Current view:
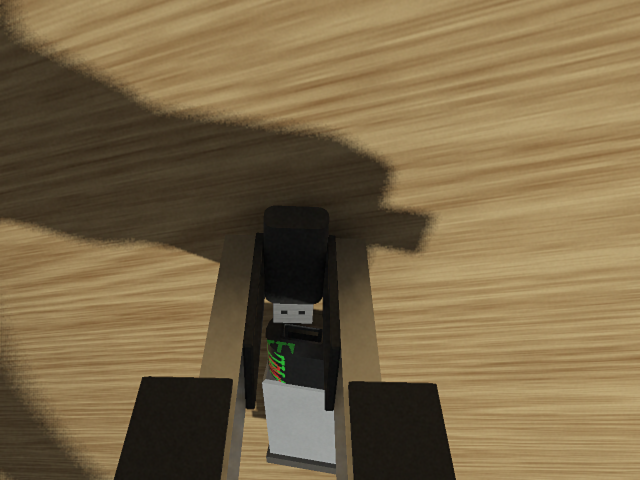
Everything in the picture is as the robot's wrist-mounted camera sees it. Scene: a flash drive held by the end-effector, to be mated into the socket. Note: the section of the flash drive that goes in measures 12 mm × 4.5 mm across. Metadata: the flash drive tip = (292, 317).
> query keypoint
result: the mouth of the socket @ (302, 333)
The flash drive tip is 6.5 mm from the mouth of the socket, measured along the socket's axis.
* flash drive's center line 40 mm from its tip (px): (296, 228)
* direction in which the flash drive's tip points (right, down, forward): [-0.06, 0.68, 0.73]
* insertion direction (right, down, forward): [-0.02, 0.65, 0.76]
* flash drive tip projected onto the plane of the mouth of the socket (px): (293, 328)

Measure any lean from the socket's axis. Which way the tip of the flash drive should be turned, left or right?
It should be turned to the right.

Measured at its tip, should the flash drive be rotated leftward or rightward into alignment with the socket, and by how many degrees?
Rightward, 2°

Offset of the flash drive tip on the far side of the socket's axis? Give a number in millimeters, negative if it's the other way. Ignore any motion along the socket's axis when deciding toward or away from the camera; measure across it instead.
1.7

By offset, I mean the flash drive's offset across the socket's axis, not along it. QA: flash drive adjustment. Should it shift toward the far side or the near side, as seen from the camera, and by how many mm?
Near side, 1.7 mm

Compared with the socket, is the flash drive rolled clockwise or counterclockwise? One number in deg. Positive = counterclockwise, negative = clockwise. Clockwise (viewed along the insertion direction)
10

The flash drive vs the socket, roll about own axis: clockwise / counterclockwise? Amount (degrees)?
counterclockwise, 10°

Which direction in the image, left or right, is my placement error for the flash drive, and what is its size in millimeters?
Left, 3.0 mm

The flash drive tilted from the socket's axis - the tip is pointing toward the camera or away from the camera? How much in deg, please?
toward, 2°

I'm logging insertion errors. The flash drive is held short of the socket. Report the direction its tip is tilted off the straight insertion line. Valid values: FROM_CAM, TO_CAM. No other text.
TO_CAM
